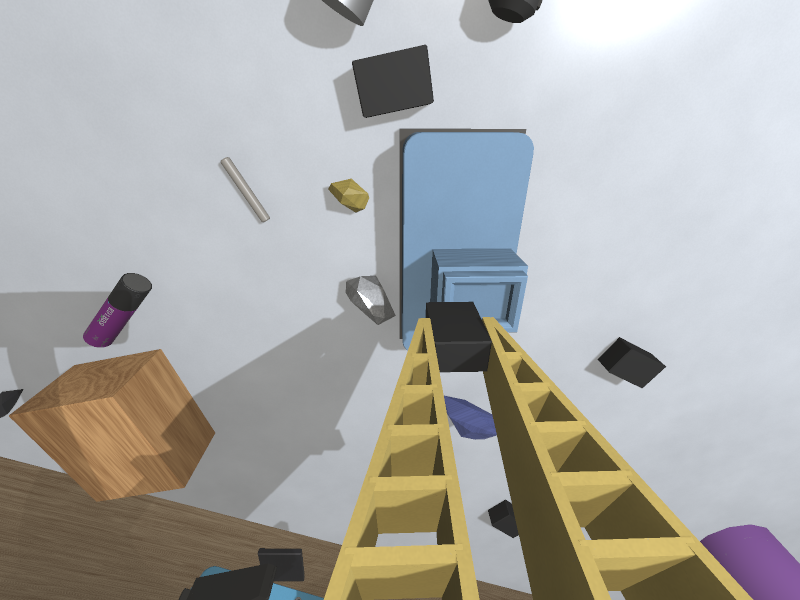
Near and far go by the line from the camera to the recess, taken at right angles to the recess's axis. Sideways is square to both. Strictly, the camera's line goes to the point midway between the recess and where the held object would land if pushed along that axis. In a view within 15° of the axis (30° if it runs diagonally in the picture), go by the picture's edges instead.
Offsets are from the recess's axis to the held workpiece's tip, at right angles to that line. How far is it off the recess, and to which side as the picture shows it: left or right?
15 mm to the left
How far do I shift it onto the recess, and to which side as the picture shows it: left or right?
15 mm to the right
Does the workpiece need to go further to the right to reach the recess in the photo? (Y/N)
Y
